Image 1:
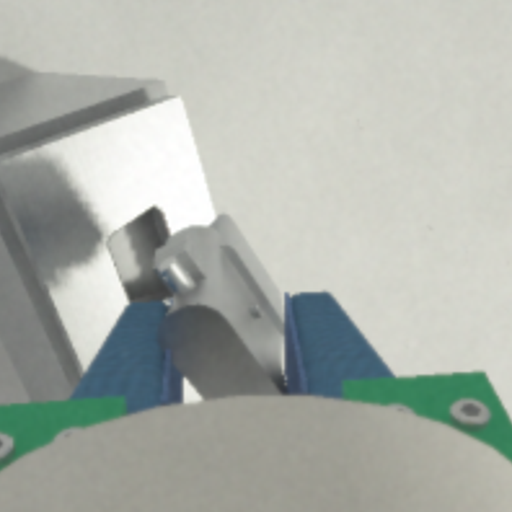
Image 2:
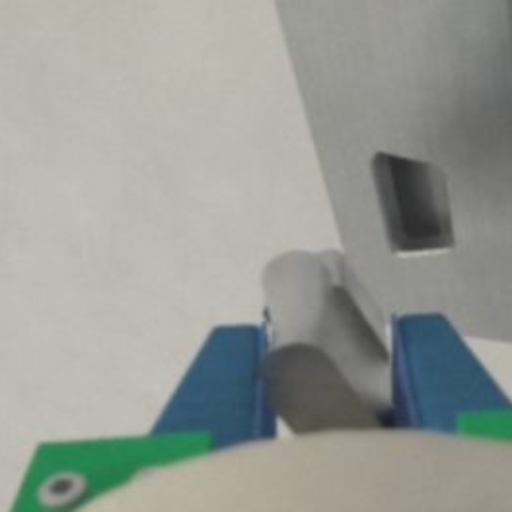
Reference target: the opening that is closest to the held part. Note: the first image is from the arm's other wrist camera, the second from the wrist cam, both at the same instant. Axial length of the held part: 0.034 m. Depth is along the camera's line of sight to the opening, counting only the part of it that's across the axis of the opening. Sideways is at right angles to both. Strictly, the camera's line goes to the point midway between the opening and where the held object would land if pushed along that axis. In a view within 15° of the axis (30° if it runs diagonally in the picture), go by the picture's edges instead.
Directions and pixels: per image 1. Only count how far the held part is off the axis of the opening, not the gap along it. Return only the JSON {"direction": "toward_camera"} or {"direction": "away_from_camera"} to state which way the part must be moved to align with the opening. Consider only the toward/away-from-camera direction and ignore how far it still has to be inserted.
{"direction": "toward_camera"}
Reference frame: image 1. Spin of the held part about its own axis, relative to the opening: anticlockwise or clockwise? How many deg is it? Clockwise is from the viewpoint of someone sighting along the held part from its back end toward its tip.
Anticlockwise, 18°
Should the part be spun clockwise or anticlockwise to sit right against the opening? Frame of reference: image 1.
clockwise
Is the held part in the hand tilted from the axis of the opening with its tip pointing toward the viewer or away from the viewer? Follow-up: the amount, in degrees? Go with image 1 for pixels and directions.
Away, 19°
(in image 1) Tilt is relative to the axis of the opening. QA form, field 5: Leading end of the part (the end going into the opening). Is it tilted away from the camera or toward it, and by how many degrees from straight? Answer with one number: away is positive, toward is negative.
19°
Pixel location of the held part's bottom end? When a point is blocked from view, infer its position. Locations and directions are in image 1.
[226, 269]
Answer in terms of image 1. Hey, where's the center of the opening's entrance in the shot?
[148, 262]
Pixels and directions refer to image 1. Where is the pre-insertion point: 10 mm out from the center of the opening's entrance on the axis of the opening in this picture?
[170, 274]
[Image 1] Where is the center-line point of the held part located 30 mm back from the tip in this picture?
[232, 369]
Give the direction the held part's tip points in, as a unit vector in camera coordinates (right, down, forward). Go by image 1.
[-0.10, -0.57, 0.82]
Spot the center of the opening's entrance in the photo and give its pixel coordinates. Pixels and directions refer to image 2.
[413, 208]
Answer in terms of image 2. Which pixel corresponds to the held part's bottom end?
[329, 299]
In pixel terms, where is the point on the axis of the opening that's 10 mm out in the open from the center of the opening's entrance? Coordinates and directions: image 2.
[390, 239]
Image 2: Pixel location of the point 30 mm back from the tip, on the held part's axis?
[337, 414]
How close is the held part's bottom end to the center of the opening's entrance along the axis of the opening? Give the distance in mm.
24.2 mm
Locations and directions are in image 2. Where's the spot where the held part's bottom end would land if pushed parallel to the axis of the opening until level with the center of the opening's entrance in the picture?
[391, 219]
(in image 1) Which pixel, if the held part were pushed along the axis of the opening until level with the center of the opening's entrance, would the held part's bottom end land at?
[165, 241]
